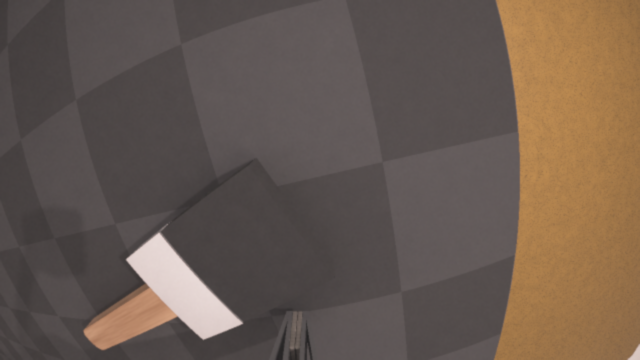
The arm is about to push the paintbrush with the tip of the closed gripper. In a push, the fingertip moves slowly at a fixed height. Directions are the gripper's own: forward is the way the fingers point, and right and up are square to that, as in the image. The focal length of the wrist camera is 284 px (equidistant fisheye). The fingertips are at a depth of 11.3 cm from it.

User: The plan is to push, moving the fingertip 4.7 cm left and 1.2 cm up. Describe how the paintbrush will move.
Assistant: It slides, and turns counterclockwise by about 10° (seen from above).

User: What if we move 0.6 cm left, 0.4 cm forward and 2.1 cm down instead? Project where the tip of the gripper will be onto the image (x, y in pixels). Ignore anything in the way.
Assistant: (288, 344)
